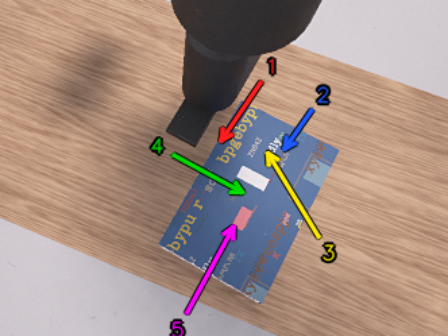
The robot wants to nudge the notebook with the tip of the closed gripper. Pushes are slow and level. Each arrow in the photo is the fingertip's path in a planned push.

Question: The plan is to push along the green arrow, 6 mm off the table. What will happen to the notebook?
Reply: It slides along with almost no turn.
